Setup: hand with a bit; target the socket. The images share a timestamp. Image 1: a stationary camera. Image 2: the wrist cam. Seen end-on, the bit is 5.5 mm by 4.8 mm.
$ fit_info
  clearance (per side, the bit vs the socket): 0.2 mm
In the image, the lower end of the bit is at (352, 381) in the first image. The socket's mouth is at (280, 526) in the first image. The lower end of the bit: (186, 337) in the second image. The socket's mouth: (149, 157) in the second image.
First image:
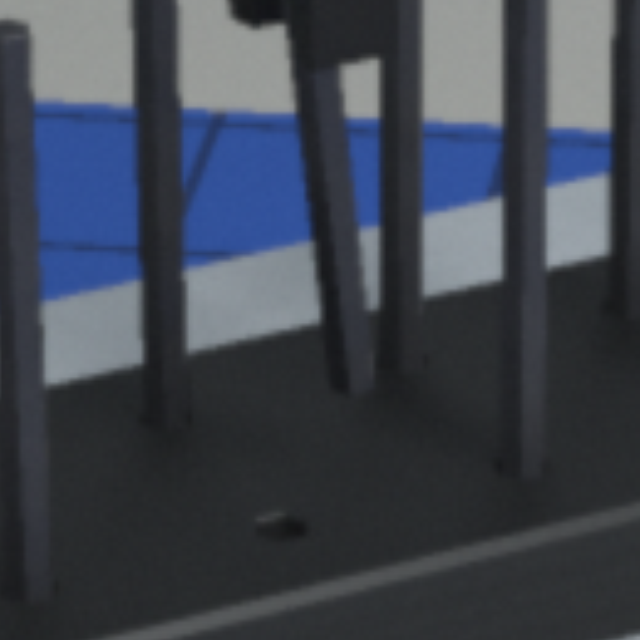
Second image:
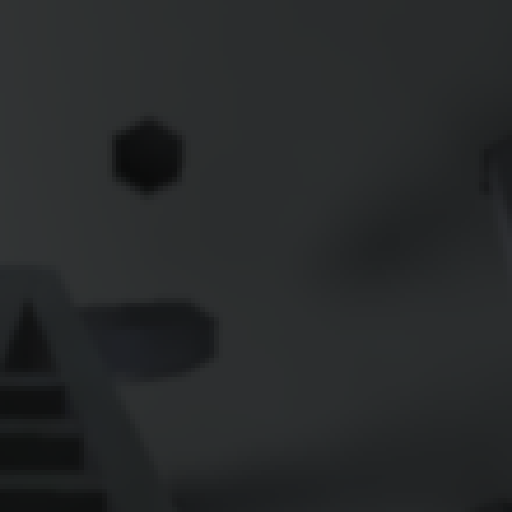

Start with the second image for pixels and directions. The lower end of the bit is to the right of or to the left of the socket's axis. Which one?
right
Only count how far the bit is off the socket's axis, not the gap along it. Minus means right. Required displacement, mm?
4 mm
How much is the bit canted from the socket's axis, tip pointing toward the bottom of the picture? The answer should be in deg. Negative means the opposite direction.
12
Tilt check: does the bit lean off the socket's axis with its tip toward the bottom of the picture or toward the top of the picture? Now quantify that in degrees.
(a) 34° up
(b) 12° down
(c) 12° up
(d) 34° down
b
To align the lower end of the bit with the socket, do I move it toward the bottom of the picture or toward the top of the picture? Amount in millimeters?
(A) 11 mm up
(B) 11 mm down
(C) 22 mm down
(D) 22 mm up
A
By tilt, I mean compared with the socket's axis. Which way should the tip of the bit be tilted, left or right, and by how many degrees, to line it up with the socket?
Left, 13 degrees
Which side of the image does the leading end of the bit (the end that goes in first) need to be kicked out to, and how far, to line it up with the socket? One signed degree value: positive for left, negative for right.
13°
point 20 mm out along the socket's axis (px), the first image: (277, 357)
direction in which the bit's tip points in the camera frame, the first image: [0.08, 0.66, 0.74]
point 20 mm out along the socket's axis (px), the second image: (126, 210)
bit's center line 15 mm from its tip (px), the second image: (123, 344)
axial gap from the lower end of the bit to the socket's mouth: 13 mm
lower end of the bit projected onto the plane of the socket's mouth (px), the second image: (197, 295)
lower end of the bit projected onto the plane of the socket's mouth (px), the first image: (353, 488)
